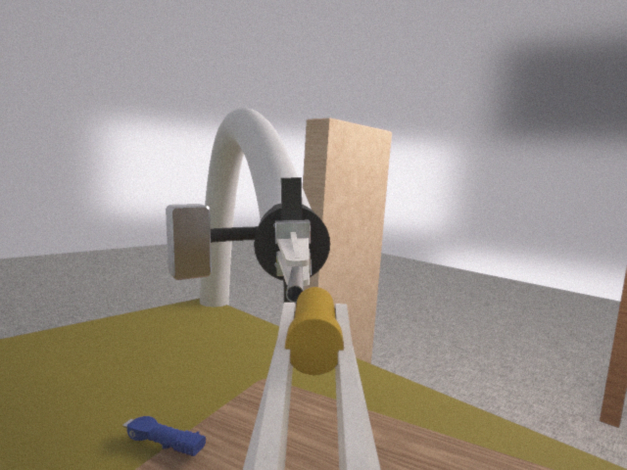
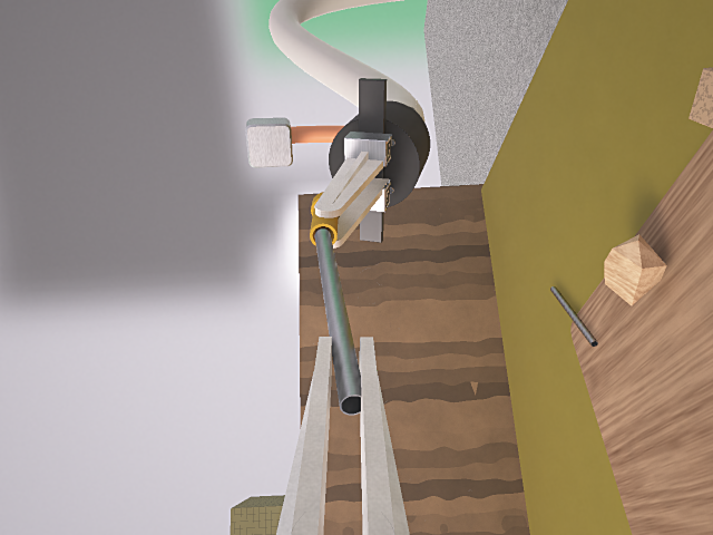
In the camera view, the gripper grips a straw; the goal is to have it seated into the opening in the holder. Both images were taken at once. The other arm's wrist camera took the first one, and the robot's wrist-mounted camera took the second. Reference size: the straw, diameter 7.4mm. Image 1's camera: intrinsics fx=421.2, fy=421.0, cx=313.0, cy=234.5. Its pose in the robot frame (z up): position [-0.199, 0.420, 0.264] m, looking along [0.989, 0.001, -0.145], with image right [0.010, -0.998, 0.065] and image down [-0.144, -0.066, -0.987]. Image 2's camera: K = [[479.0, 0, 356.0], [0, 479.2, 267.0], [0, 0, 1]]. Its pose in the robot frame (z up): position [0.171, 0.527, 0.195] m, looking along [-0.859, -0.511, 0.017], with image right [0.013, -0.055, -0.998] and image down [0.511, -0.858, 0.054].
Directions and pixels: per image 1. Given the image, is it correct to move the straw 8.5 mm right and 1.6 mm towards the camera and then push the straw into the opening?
Not yet. Tilt the straw's tail end 7° towards the camera, pivoting on its tip. Then make that move, and push it straight in.
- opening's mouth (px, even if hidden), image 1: [315, 304]
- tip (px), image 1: [294, 293]
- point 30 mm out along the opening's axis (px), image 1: [315, 284]
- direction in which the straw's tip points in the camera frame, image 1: [0.03, 0.02, -1.00]
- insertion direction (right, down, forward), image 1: [-0.01, 0.15, -0.99]
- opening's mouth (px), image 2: [323, 236]
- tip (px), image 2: [322, 236]
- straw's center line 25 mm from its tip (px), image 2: [327, 260]
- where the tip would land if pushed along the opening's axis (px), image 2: [324, 220]
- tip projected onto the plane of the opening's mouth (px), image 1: [292, 306]
